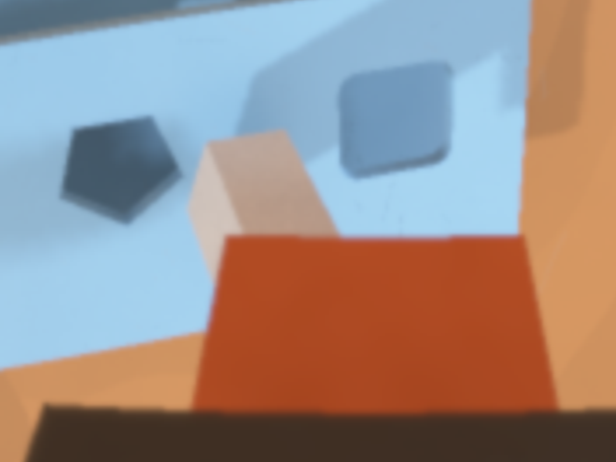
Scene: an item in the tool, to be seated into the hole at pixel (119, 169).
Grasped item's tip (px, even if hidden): [246, 177]
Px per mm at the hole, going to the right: 8.3
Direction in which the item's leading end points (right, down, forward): [-0.32, -0.46, 0.82]
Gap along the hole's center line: 6.4 mm
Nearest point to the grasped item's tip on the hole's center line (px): [126, 197]
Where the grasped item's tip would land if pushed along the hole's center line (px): [234, 151]
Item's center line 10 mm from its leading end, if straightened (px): [267, 222]
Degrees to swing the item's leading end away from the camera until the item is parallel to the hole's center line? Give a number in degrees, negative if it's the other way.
2
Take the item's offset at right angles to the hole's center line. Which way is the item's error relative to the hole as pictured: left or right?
Right
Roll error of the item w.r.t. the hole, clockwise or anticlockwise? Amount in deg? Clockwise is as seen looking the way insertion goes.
1° clockwise
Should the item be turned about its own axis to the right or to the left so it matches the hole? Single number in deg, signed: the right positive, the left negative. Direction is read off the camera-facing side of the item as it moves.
-1
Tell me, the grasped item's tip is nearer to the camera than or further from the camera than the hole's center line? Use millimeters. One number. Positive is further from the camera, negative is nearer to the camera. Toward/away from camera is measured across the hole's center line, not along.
3.0
